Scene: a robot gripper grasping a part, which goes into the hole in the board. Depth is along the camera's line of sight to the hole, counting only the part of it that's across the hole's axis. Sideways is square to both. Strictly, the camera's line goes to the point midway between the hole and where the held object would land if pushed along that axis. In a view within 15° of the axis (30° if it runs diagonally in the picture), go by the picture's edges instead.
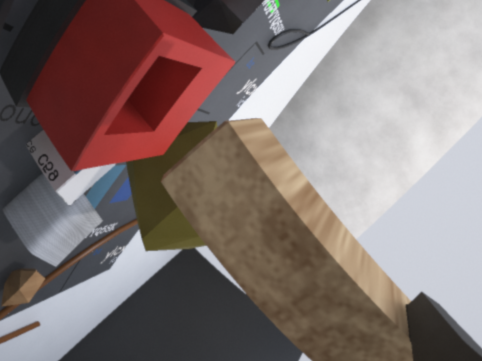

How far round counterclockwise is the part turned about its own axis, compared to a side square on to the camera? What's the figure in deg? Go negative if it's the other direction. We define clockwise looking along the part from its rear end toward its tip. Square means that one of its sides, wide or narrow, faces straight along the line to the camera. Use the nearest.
24
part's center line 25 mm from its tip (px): (262, 213)
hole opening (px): (155, 98)
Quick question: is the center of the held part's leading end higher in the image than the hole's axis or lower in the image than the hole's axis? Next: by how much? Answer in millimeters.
3 mm higher
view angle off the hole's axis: 65 degrees
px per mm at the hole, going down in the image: 3.0
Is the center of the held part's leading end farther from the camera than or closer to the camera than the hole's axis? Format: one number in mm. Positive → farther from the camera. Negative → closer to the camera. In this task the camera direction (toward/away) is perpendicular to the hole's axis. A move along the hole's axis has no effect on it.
-4
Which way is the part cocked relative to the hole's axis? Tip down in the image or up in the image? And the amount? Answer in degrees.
10 degrees up
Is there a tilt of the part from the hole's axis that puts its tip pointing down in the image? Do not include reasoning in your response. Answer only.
no
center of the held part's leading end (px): (211, 144)
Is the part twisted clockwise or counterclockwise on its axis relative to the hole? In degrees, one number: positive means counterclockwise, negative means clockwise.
2
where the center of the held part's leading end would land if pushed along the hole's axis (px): (159, 87)
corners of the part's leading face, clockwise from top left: (163, 175), (224, 120), (255, 117), (202, 162)
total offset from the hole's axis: 6 mm
